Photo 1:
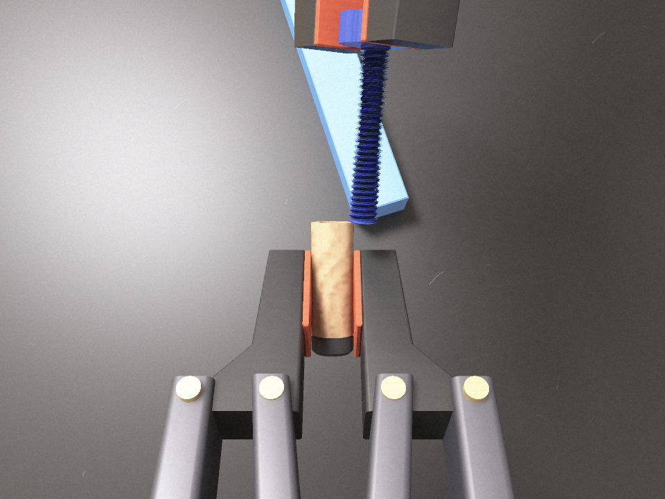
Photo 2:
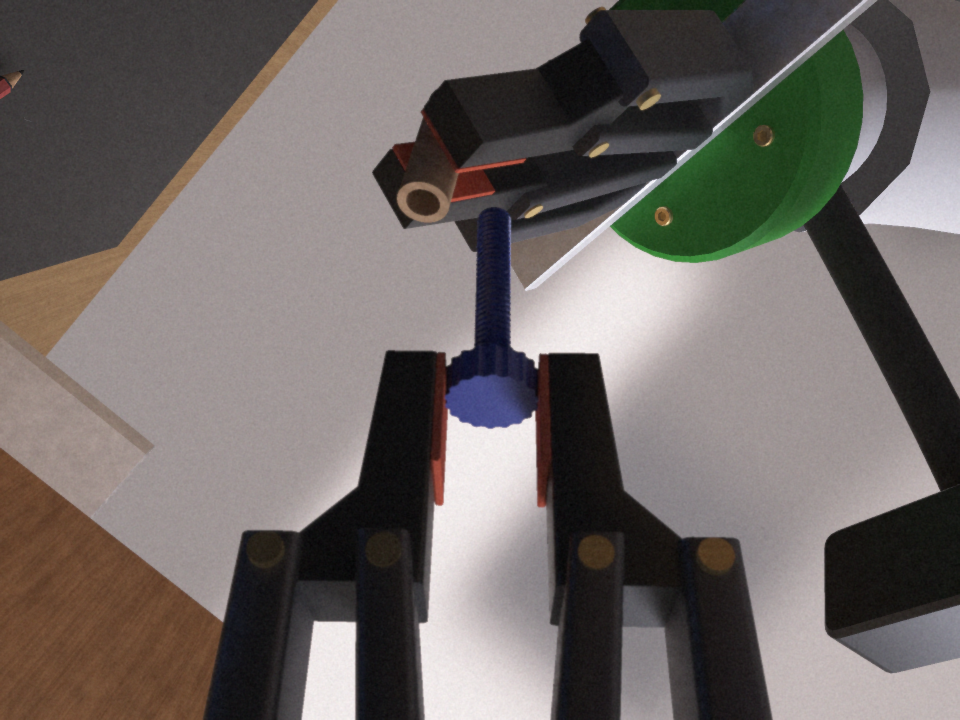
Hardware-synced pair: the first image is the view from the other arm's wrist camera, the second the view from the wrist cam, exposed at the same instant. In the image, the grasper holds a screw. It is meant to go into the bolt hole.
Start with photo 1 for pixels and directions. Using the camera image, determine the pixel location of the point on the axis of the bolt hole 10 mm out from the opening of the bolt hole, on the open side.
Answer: (332, 176)

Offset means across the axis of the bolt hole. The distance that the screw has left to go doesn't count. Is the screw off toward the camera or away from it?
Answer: toward

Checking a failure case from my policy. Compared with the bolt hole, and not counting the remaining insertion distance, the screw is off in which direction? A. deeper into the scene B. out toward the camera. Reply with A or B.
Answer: B

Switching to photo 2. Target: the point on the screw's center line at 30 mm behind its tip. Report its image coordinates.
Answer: (492, 351)

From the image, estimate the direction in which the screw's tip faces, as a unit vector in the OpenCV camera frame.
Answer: [0.02, -0.79, 0.61]

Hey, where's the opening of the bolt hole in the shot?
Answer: (423, 202)

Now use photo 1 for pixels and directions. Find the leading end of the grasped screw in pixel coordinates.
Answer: (362, 222)

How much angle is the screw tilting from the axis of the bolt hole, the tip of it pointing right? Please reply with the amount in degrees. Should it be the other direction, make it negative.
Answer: -4

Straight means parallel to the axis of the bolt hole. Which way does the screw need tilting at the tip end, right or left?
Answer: Right

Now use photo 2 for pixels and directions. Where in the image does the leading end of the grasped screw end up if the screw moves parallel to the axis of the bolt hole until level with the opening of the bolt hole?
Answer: (494, 216)

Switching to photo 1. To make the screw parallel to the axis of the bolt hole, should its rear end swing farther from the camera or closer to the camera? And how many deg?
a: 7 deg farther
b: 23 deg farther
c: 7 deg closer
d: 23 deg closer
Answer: a

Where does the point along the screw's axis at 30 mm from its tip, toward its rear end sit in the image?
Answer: (374, 69)

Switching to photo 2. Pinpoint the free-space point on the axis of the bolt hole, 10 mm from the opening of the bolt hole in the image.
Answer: (411, 241)

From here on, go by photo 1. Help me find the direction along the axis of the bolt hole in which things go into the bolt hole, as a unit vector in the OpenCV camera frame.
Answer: [0.00, 1.00, 0.09]

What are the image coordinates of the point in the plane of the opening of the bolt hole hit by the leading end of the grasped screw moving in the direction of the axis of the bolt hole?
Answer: (362, 224)

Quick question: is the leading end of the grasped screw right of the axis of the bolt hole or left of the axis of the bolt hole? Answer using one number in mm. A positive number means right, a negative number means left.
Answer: +6.4

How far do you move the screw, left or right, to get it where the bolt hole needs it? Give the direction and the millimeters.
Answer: 6.4 mm left

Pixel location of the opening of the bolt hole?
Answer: (332, 222)

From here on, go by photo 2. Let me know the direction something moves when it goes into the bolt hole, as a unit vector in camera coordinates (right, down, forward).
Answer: [0.16, -0.77, 0.62]

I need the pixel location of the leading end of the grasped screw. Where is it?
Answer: (494, 218)

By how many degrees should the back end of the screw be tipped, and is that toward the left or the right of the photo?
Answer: 8°, toward the left.

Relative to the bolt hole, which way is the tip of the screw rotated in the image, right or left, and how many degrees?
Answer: Left, 8 degrees
